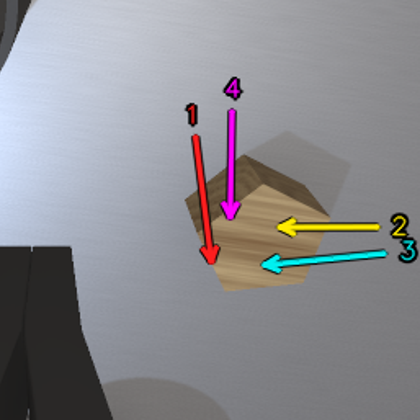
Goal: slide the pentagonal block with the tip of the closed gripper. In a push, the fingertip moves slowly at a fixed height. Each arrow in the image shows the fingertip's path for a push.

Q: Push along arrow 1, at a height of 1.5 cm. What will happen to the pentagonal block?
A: It slides, and turns counterclockwise by about 50° (seen from above).
